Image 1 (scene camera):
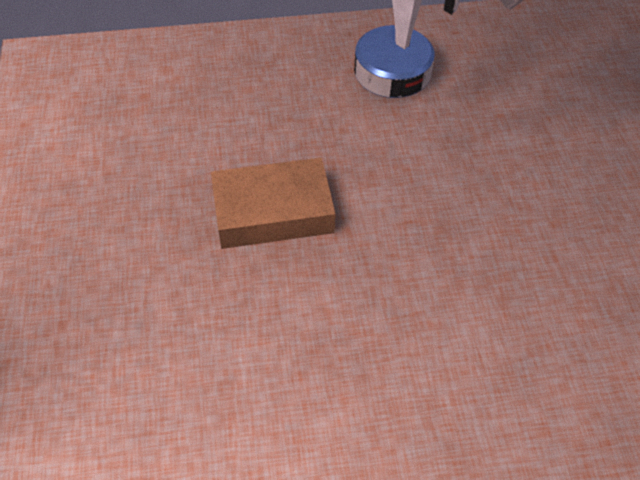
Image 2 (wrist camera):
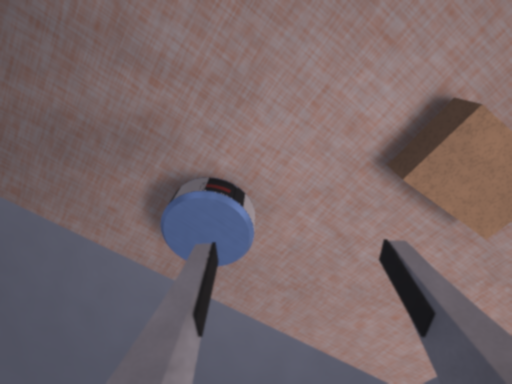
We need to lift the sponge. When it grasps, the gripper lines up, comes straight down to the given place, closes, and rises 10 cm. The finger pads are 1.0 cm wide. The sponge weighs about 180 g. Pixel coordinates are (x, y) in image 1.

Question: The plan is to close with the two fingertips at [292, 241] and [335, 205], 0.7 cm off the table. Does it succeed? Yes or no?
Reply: No
